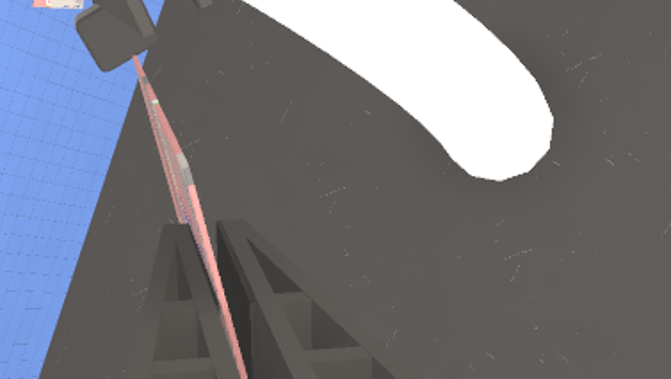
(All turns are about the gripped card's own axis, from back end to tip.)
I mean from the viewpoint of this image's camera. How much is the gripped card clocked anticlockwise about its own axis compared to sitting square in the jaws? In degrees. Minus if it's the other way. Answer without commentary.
12.2
